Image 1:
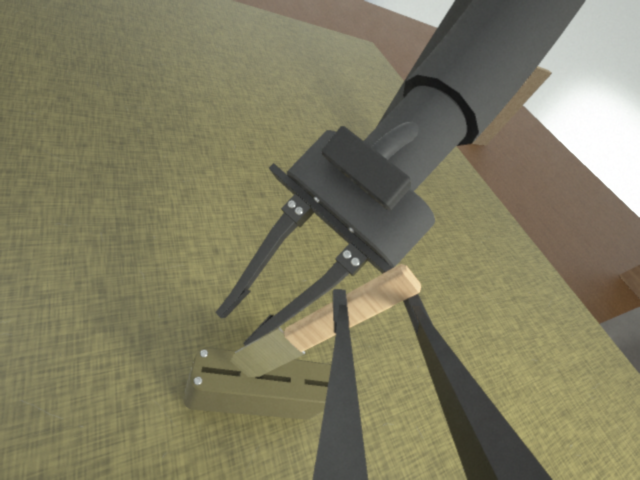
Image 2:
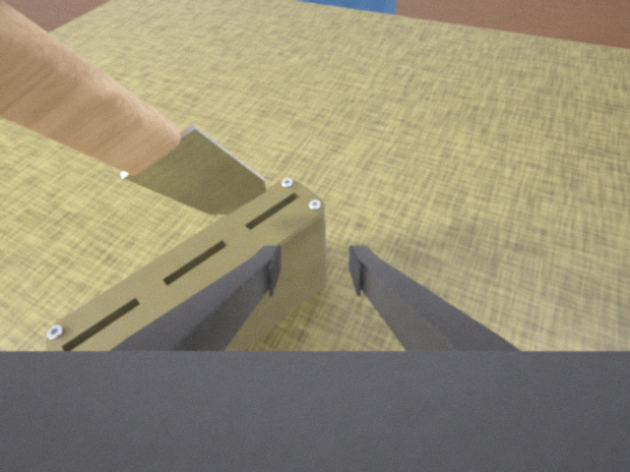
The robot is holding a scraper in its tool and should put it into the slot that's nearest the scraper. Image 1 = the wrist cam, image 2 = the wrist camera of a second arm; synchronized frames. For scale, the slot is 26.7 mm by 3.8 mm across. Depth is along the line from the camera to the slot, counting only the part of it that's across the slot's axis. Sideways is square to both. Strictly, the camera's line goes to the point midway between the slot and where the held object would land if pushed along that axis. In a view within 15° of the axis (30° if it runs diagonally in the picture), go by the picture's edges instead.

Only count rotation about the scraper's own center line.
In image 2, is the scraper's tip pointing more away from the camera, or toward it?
away
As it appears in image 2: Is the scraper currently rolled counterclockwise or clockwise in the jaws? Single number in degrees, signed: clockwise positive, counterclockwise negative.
11
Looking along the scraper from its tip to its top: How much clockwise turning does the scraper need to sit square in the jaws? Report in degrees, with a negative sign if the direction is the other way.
11
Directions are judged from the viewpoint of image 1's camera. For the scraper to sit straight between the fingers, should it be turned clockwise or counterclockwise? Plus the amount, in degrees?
11° counterclockwise
